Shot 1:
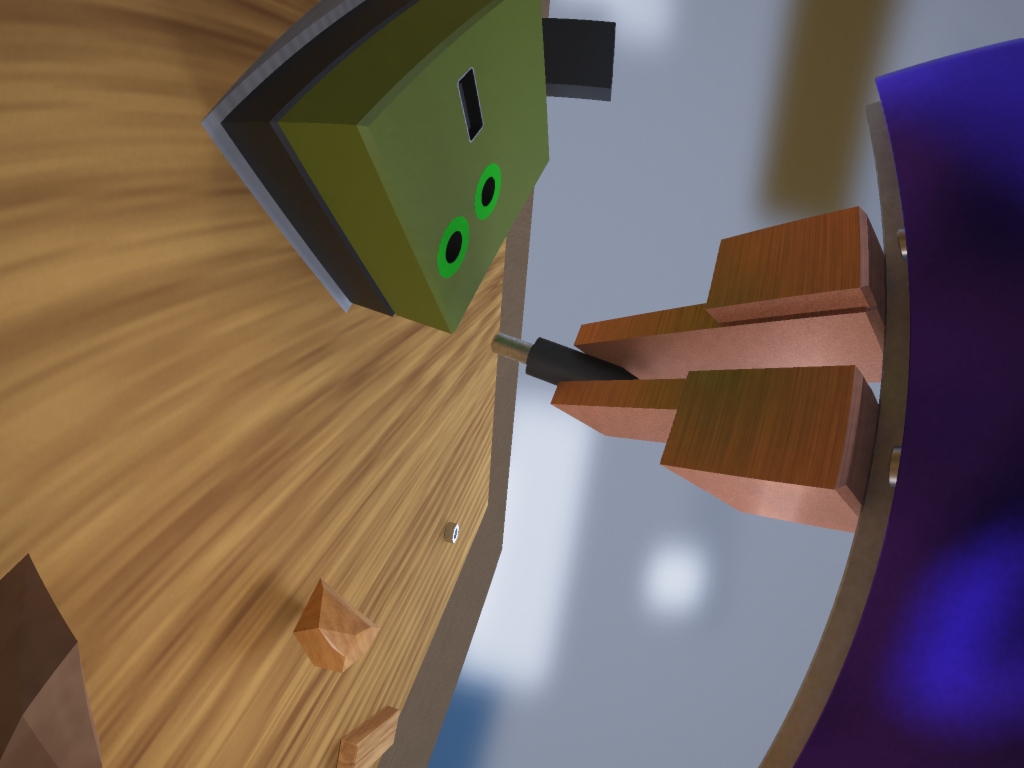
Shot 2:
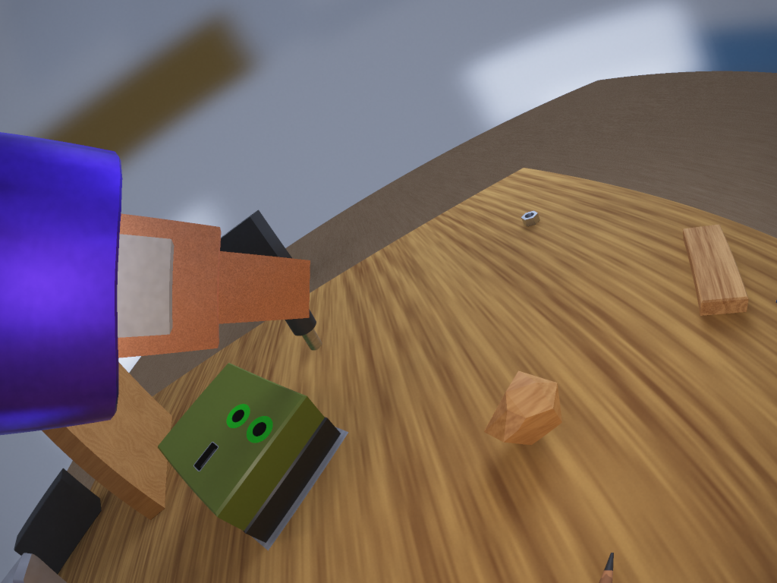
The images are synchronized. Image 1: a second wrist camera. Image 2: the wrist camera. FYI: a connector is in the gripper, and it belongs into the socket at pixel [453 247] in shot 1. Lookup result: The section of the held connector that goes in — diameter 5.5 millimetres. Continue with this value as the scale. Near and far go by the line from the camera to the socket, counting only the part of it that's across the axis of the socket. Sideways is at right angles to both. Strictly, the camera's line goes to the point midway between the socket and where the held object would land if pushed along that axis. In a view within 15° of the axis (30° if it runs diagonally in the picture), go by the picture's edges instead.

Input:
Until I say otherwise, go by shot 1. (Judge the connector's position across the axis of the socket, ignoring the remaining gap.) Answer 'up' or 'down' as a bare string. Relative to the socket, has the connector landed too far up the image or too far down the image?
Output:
down

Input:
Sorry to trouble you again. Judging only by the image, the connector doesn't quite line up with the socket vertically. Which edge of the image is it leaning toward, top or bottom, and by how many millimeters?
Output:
Bottom, 17 mm

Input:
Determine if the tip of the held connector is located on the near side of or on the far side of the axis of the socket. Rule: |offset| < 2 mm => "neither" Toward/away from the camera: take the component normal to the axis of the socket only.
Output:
far side
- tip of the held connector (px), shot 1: (493, 341)
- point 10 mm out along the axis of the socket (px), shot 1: (503, 261)
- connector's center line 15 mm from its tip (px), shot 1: (547, 361)
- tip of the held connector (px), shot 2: (316, 346)
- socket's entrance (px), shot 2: (259, 429)
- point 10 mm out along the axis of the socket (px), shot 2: (243, 413)
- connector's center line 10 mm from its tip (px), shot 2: (305, 328)
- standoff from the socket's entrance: 0.002 m
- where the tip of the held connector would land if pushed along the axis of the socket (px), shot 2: (318, 350)
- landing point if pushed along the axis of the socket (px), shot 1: (487, 339)
